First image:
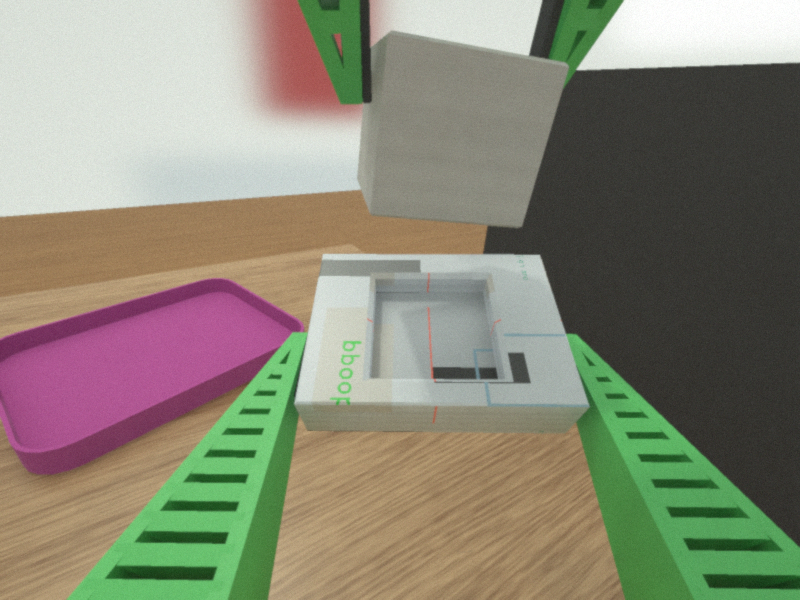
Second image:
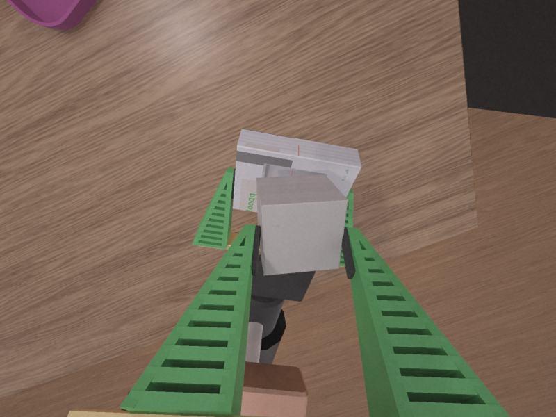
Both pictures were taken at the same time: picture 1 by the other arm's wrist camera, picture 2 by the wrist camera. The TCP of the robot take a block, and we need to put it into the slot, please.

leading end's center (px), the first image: (429, 202)
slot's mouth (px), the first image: (433, 321)
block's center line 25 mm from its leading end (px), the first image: (451, 75)
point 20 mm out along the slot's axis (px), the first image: (440, 265)
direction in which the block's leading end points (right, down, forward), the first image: [-0.13, 0.87, 0.47]
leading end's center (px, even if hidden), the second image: (290, 206)
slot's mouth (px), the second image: (289, 191)
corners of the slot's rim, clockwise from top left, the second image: (266, 165), (324, 175), (309, 213), (259, 205)
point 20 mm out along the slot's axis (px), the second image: (288, 218)
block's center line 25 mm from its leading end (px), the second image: (301, 235)
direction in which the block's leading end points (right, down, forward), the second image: [-0.13, -0.45, 0.88]
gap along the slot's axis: 25.4 mm
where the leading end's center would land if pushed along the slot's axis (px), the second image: (291, 171)
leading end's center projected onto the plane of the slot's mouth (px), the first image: (423, 278)
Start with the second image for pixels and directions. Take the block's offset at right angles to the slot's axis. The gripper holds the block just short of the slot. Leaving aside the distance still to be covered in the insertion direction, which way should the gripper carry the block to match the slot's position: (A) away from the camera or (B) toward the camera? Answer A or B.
A
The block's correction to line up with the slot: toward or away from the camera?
Away
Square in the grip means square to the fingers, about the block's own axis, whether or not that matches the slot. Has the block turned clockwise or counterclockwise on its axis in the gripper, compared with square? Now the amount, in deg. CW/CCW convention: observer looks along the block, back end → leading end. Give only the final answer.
counterclockwise, 1°
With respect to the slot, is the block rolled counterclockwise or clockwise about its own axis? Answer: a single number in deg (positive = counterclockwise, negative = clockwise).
9
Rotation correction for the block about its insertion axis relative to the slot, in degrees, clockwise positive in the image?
+9
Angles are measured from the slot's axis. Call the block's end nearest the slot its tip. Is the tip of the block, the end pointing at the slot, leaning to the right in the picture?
No
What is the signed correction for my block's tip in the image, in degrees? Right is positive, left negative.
11°
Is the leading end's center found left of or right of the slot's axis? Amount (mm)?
right, 0.5 mm
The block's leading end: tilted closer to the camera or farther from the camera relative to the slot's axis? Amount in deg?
farther, 21°
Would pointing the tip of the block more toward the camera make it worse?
No
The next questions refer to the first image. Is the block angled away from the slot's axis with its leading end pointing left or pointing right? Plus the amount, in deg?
left, 5°
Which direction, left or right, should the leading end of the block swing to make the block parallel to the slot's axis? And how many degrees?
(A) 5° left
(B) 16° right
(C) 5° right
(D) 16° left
C
